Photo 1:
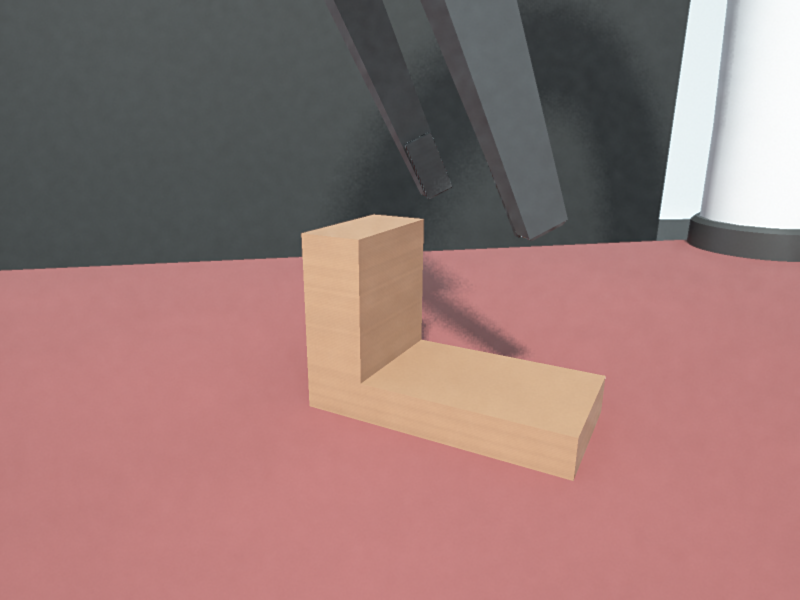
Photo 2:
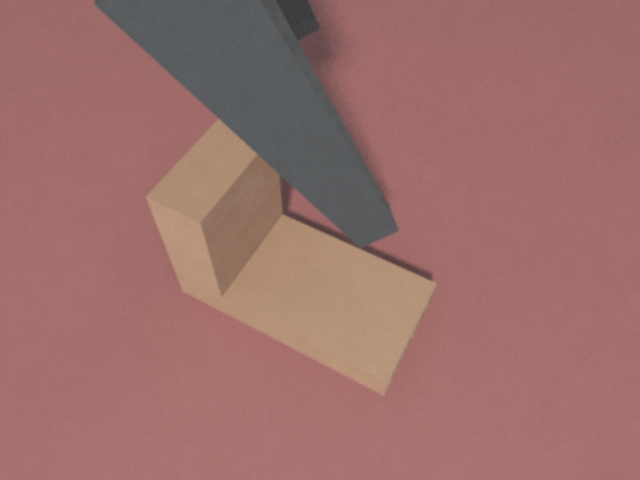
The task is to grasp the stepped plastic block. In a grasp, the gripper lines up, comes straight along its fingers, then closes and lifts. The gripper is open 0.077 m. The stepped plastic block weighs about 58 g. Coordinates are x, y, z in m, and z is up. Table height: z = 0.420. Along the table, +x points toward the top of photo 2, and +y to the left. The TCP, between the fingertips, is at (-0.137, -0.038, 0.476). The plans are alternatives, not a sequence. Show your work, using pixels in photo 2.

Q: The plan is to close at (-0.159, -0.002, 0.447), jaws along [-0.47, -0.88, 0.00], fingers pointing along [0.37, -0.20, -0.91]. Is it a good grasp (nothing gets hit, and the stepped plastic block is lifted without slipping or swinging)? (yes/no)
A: Open fingertips: (123, 185) and (325, 279)
Their height above the table: 0.027 m
Way in: clear.
The fingers overlap it by 0.029 m from their tips.
Width at the pads: 0.017 m
Once gripped, the pads press on it head-on.
Weight: about 58 g
Center of mass: (270, 252)
The pads can hold that.
Answer: yes

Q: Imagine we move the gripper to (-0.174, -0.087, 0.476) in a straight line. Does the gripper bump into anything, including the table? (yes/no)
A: Path of the gripper's tip: (334, 113) to (521, 213)
Height above the table: 0.056 m to 0.056 m
Nothing is in the way.
Answer: no
